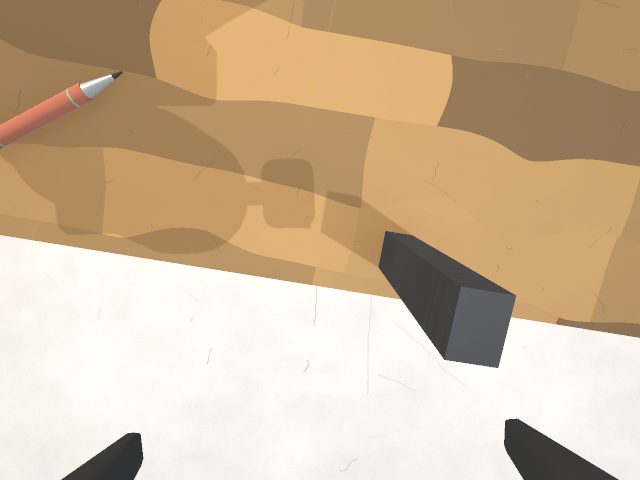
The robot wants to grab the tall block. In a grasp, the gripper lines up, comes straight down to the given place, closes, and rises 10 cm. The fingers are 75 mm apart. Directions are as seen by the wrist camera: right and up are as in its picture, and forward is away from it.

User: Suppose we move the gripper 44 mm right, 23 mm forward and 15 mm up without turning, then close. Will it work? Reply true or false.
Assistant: false

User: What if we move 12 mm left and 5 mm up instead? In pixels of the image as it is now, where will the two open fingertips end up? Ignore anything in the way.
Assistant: [81, 421] and [444, 408]
